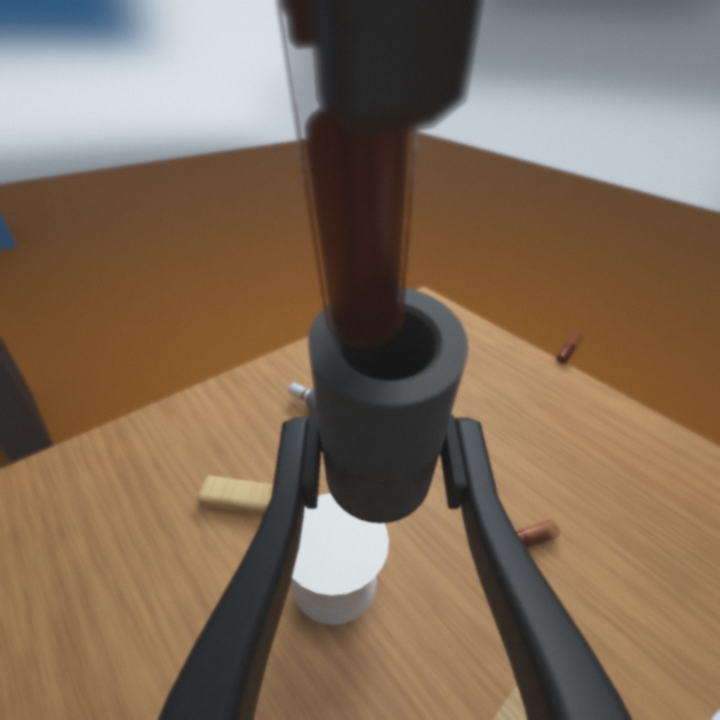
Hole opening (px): (387, 338)
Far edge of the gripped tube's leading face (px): (366, 293)
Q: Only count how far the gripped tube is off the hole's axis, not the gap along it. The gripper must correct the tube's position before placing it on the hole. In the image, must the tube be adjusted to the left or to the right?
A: To the right
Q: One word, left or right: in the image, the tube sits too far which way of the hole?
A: left
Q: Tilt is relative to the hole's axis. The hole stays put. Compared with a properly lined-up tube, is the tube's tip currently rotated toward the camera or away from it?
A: The tip is rotated 6° away from the camera.
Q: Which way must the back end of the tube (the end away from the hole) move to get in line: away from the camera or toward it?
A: Away from the camera
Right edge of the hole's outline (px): (437, 340)
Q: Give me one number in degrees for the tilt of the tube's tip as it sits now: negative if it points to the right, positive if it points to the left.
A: -2°
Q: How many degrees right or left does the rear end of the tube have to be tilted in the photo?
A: 2° right.
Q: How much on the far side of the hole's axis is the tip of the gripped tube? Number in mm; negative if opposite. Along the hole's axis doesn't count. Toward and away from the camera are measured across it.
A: 1
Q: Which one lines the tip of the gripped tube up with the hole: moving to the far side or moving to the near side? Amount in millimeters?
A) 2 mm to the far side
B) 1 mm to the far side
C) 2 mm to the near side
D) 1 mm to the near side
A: D
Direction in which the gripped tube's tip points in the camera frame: [0.03, 0.55, 0.83]
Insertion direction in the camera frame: [0.00, 0.64, 0.77]
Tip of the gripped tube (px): (364, 319)
